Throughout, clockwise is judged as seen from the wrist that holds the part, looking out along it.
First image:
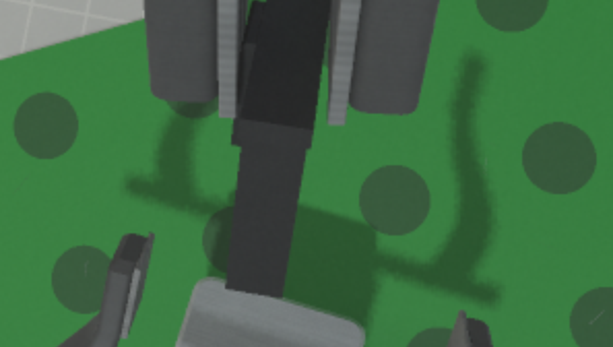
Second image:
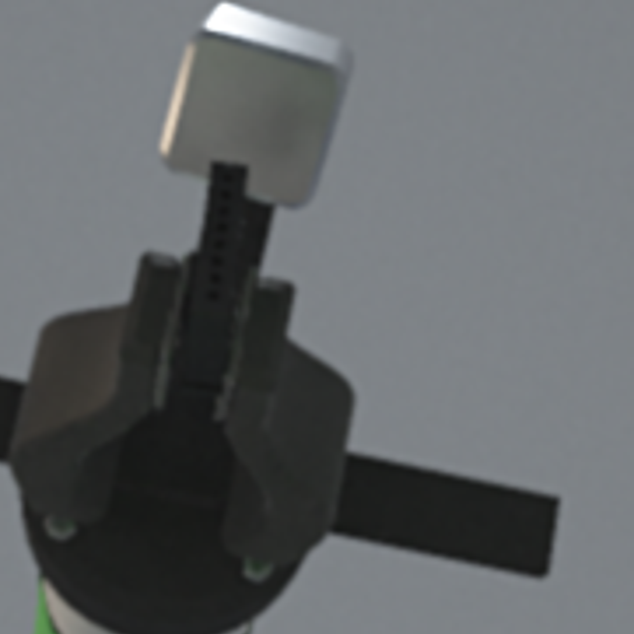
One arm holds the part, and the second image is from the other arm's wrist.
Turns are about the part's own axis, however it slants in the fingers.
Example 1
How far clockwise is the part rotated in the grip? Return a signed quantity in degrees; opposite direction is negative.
4
